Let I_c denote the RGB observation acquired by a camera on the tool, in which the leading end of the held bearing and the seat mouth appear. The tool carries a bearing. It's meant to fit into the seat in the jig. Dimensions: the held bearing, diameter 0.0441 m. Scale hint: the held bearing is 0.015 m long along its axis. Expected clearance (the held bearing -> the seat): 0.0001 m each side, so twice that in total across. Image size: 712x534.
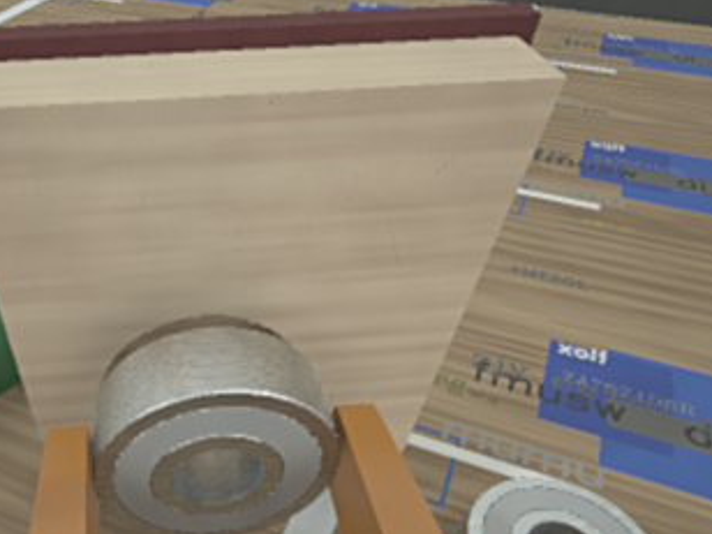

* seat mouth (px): (202, 400)
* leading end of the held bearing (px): (208, 417)
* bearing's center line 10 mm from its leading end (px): (214, 458)
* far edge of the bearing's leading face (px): (218, 482)
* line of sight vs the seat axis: 46°
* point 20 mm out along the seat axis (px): (214, 471)
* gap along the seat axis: 14.5 mm
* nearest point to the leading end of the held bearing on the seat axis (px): (210, 450)
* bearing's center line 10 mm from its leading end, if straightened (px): (214, 457)
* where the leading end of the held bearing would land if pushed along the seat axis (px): (199, 366)

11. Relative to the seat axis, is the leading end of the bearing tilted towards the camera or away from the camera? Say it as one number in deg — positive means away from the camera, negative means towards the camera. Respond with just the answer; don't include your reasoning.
-1

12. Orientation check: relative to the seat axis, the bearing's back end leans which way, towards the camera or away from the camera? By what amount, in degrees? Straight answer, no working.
away, 1°

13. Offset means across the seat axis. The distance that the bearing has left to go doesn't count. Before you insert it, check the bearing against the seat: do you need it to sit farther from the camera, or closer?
Farther
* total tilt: 1°
